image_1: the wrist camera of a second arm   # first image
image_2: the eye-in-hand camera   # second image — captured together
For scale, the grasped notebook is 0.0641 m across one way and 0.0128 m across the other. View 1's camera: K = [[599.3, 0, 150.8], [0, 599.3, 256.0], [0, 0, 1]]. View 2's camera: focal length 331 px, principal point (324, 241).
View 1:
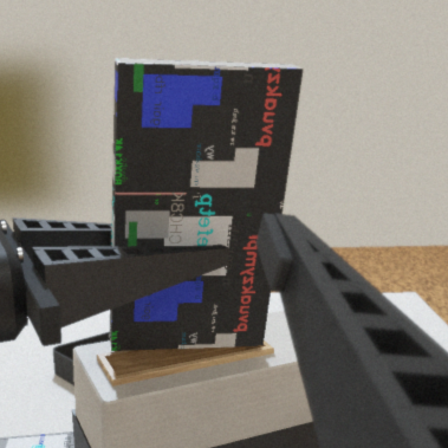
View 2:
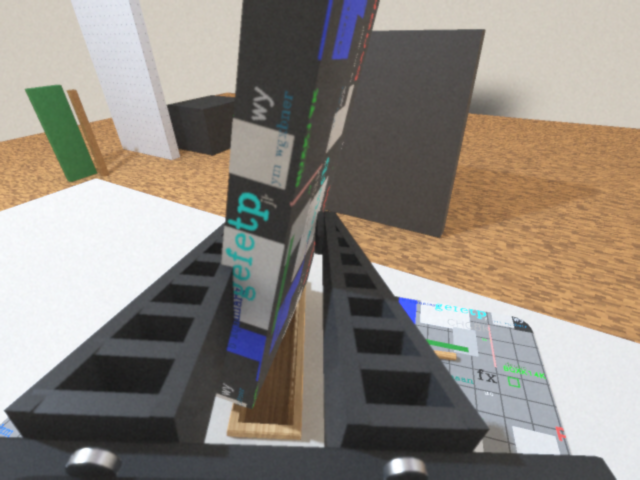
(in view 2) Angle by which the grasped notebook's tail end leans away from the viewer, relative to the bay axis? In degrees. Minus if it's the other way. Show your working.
If it were straight, the grasped notebook would be seen about 42° from end-on
It's seen about 43° from end-on
Its tail end leans 43 - 42 = 1° away from the viewer, so its tip points toward the viewer
Answer: 1

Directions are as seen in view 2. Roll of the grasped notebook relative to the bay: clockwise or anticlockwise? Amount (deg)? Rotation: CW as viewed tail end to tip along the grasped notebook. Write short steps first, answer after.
Across its tip, its midline runs from (253, 320) to (285, 331)
Matched to the bay, that would run from (252, 323) to (286, 327)
So it's rolled about 14° clockwise
Answer: clockwise, 14 deg

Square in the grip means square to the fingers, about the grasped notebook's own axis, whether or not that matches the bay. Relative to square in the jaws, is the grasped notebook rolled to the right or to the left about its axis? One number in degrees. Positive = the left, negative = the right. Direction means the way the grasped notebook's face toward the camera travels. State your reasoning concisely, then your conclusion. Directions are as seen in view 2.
Across its tip, its midline runs from (253, 320) to (285, 331)
Square in the fingers, that would run from (252, 323) to (286, 327)
So it's rolled about 14° to the left
Answer: 14

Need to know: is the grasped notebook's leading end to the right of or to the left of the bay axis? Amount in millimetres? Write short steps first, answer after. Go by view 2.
Tip at (269, 325), bay at (276, 334)
Gap along the axis ≈ 3.5 mm
Pushed straight in, it lands at (269, 332)
Its miss has a component of 7.5 px to the left
Scale that way ≈ 2.66 px/mm
Offset = 7.5 / 2.66 = 2.8 mm
Answer: left, 2.8 mm

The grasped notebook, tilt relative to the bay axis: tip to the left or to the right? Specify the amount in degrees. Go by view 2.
left, 4 deg

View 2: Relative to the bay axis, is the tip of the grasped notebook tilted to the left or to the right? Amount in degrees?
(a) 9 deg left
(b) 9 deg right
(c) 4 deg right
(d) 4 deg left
d

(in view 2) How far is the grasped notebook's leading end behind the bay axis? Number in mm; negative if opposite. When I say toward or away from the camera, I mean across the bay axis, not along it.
0.8

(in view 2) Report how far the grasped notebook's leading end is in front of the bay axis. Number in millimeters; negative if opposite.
-0.8
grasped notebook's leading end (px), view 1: (185, 340)
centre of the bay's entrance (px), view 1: (186, 350)
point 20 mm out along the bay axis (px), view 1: (188, 308)
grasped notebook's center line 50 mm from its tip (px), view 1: (194, 230)
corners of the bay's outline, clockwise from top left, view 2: (265, 275), (300, 279), (293, 425), (237, 422)
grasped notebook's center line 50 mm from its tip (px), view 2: (293, 208)
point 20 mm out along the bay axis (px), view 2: (281, 294)
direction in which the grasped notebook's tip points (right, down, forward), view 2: [-0.22, 0.82, 0.52]
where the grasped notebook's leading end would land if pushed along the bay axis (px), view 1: (185, 347)

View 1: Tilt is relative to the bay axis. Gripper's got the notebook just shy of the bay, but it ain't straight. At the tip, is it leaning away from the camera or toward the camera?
Away
